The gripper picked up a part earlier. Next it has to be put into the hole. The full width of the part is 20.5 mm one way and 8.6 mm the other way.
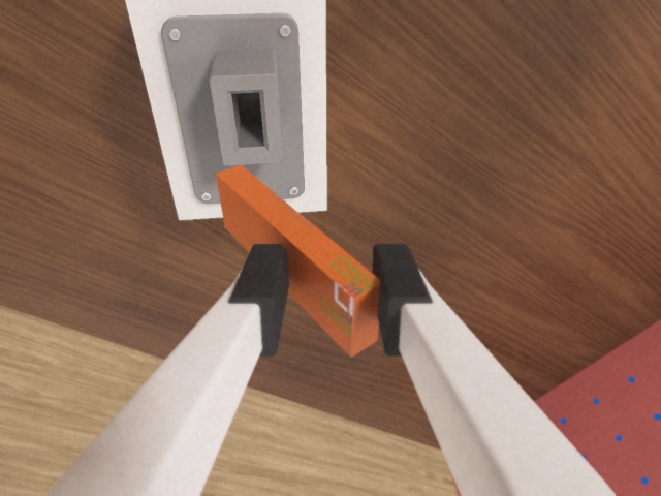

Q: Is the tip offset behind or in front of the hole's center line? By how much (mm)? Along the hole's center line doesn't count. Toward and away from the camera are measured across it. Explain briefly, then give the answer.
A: Tip at x=232, y=196, hole at x=248, y=122
Gap along the axis ≈ 43.7 mm
Pushed straight in, it lands at x=236, y=134
Its miss has a component of 12.5 px away from the viewer
Scale that way ≈ 2.4 px/mm
Offset = 12.5 / 2.4 = 5.2 mm
Answer: Behind, 5.2 mm
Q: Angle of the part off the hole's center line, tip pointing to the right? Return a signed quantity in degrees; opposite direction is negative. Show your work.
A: Tip at x=232, y=196
50 mm back along its center line: x=326, y=284
If it were straight, that would be at x=224, y=311
The difference has a component of 101.7 px to the right
At about 4.03 px/mm, that's 101.7 / 4.03 = 25.2 mm
Its tail end leans asin(25.2 / 50) = 30° that way, so its tip points to the left
Answer: -30
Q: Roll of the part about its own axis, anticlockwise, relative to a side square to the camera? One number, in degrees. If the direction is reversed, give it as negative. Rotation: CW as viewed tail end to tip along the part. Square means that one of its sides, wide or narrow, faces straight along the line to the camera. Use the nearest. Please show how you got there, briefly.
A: Across its tip, its midline runs from x=220, y=201 to x=244, y=192
Square to the camera, that would run from x=222, y=206 to x=241, y=187
So it's rolled about 32° clockwise
Answer: -32
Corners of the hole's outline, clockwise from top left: x=231, y=95, x=259, y=94, x=264, y=148, x=238, y=149
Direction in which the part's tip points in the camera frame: [-0.61, -0.51, 0.61]
